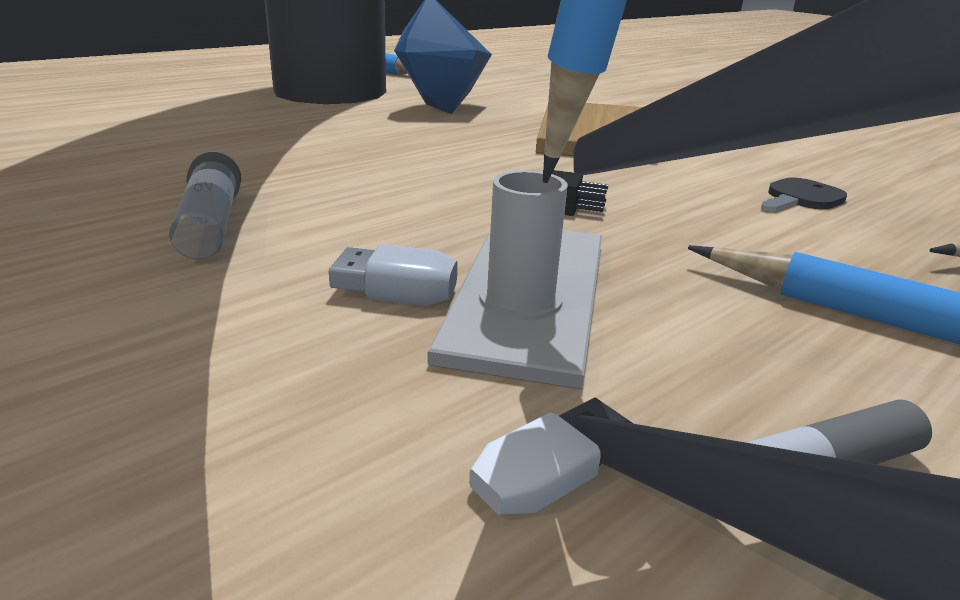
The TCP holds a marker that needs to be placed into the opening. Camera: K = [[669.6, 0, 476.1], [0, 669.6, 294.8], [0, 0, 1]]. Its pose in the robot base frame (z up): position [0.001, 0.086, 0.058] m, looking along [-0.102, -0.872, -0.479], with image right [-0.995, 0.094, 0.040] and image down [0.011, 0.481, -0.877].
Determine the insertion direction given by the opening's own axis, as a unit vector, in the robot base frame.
[0.00, 0.00, -1.00]
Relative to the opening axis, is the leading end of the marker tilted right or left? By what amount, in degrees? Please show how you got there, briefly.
Leading end at (545, 181)
30 mm back along its center line: (577, 59)
If it were straight, that would be at (557, 51)
The difference has a component of 20.8 px right
At about 4.6 px/mm, that's 20.8 / 4.6 = 4.5 mm
Its top leans asin(4.5 / 30) = 9° that way, so its leading end points left
Answer: Left, 9 degrees
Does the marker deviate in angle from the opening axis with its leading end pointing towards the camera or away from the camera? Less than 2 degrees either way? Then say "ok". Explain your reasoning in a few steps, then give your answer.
If it were straight, the marker would be seen about 71° from end-on
It's seen about 64° from end-on
Its top leans 71 - 64 = 7° towards the camera, so its leading end points away from the camera
Answer: Away
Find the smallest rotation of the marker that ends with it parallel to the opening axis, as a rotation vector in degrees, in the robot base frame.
[10, 7, 0]
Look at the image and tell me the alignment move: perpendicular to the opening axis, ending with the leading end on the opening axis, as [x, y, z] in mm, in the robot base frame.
[3.6, -0.3, 0.0]
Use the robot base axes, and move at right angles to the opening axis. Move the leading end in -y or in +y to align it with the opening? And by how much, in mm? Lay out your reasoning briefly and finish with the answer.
Move right ≈ -3.6 mm, along [-0.98, 0.20, 0.00]
Move away from the camera ≈ -0.5 mm, along [-0.20, -0.98, 0.00]
y: -3.6 × 0.2 + -0.5 × -0.98 = -0.2 mm
Answer: -y, 0.2 mm
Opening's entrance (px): (530, 182)
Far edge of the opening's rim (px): (531, 172)
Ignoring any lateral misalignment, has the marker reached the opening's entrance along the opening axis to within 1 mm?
Yes
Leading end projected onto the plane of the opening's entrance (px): (545, 182)
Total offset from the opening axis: 3.6 mm
